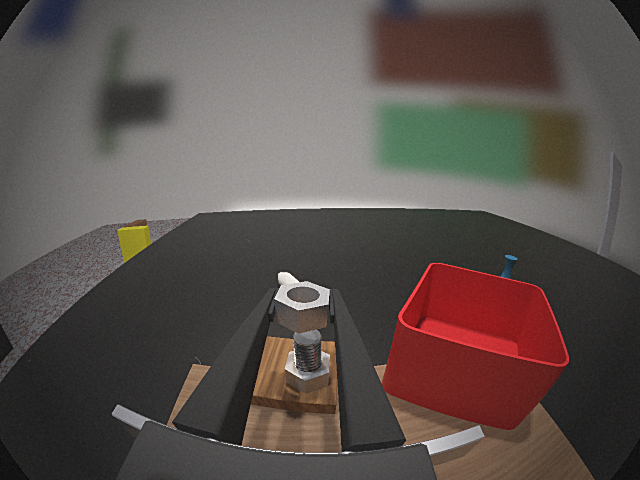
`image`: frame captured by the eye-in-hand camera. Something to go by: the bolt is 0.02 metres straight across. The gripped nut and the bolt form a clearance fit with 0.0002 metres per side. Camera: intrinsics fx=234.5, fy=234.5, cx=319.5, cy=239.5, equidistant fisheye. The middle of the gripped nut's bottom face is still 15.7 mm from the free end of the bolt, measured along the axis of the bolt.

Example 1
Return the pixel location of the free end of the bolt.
(307, 335)
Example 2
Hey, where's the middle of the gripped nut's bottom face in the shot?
(302, 316)
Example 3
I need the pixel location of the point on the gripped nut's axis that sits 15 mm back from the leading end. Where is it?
(303, 297)
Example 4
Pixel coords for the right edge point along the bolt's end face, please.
(320, 335)
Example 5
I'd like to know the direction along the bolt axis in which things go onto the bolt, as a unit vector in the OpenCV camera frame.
[-0.01, 0.95, 0.30]
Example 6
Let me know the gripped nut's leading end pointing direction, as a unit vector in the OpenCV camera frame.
[-0.05, 0.96, 0.28]
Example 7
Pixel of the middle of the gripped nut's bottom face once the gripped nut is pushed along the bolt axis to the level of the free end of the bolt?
(303, 334)
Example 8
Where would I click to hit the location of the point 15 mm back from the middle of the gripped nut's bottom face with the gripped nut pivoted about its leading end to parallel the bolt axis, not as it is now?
(302, 297)
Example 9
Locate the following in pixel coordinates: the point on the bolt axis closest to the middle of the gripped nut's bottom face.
(306, 317)
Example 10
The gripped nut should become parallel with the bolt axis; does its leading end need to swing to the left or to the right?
Right
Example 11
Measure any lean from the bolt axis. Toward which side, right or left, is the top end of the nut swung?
right
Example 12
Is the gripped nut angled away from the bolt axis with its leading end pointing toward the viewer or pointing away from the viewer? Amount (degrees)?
Toward, 1 deg
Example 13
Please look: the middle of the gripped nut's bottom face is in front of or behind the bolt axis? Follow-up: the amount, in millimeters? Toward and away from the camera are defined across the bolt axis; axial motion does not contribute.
Behind, 1.0 mm
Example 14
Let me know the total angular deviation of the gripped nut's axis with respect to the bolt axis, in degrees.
3 deg
